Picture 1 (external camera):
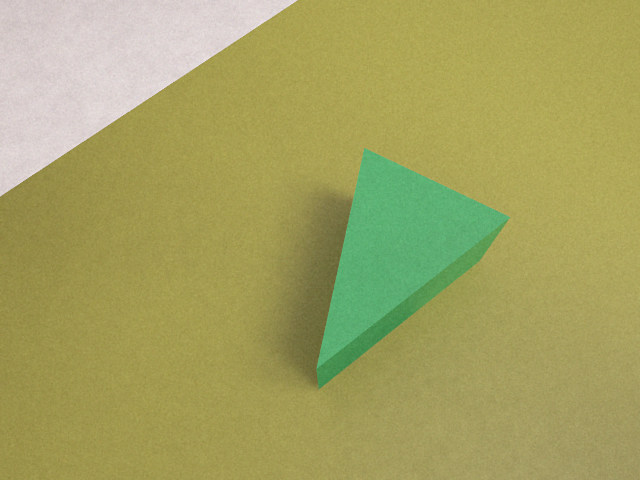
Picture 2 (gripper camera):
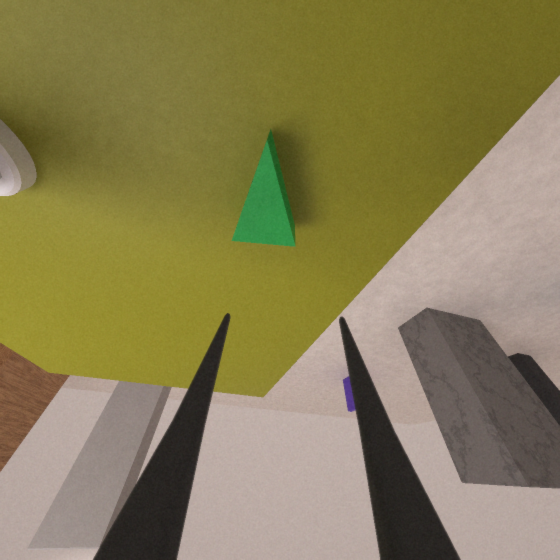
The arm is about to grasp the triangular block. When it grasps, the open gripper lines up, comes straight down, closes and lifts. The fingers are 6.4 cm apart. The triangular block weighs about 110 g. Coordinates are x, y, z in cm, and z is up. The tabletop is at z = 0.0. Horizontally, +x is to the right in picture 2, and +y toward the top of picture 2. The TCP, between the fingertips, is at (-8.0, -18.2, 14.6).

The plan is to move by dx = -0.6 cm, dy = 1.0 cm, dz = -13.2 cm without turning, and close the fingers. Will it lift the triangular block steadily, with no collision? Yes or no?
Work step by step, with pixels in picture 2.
Open fingertips: (250, 198) and (313, 199)
Their height above the table: 1.3 cm
Way in: a finger hits the triangular block at (243, 210).
Answer: No

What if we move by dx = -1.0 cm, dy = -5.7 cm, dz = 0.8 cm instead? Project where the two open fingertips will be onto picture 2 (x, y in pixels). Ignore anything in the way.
(228, 365) and (311, 368)

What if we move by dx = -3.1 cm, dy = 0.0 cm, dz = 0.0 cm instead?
(179, 313) and (286, 316)

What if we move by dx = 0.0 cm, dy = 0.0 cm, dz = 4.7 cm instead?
(207, 409) and (358, 415)

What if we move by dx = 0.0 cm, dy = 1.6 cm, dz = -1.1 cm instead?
(229, 284) and (342, 287)

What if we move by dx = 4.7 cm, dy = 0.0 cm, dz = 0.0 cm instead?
(310, 317) and (422, 321)

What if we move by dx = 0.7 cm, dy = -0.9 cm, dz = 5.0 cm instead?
(227, 419) and (370, 426)

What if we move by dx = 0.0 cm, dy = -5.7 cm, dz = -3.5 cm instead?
(249, 317) and (319, 319)

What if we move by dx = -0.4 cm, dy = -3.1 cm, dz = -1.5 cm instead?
(235, 321) and (321, 324)
